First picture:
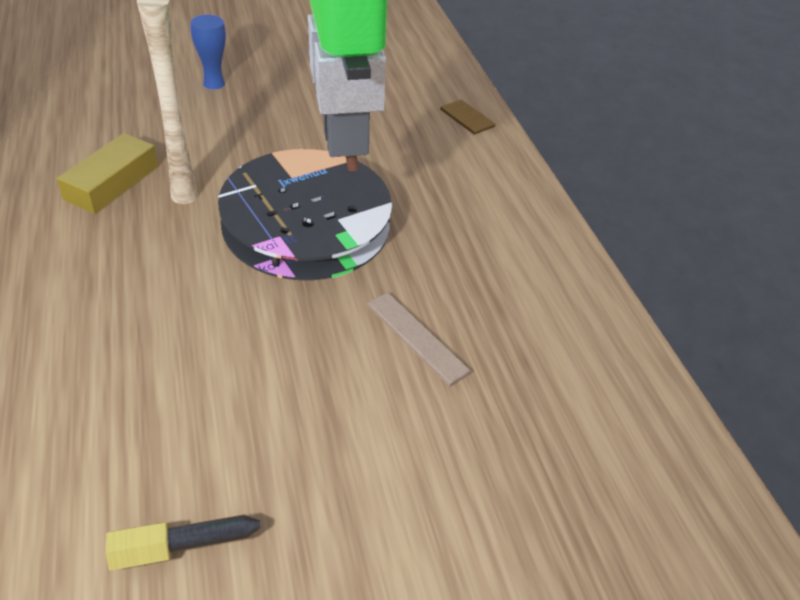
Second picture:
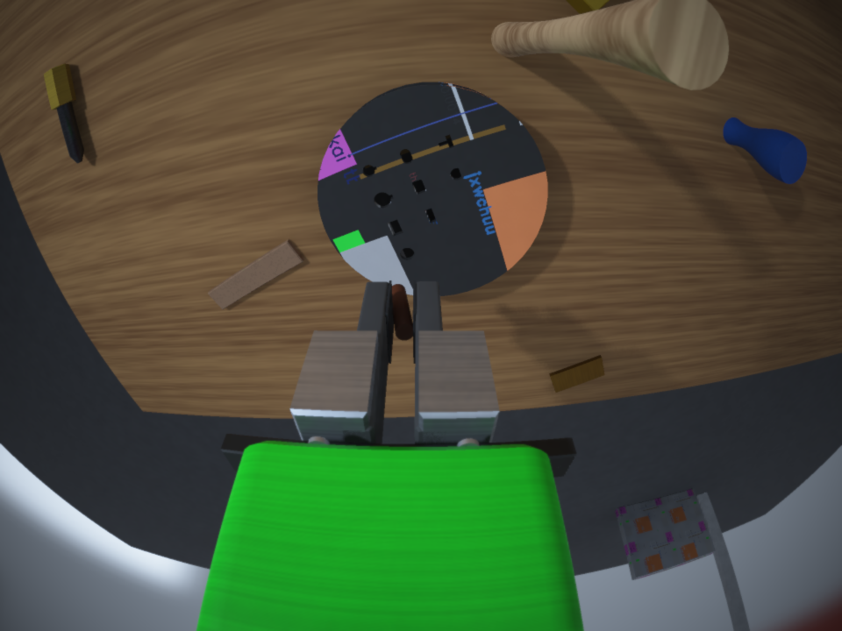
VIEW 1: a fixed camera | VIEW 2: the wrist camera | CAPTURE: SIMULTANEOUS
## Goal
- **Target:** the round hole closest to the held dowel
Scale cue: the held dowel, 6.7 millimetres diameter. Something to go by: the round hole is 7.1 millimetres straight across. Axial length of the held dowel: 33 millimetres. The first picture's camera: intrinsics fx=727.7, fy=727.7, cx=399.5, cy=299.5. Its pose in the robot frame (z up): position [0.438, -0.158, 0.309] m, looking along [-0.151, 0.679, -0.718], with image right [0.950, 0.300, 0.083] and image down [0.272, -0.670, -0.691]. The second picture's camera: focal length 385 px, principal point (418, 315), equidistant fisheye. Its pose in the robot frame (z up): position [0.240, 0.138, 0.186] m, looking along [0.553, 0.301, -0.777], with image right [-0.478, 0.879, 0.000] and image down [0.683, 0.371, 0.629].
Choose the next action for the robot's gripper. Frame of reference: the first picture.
Tilt the held dowel's rear end 11° to the right and 5° nearer to the camera, pivoting on its tip. Shift the held dowel 1 mm to the right and 3 mm further from the camera. Then push it straight in.
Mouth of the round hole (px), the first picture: (352, 209)
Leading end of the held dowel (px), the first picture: (353, 168)
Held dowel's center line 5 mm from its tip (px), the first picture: (351, 160)
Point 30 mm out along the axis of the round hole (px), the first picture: (354, 169)
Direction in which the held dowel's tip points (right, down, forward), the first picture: [0.11, 0.75, 0.65]
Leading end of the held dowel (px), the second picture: (397, 291)
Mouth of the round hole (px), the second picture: (407, 254)
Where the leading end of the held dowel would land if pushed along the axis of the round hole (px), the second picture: (400, 251)
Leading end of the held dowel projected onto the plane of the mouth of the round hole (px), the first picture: (351, 212)
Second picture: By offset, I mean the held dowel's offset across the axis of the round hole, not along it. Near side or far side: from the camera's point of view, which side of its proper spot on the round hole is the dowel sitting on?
Near side
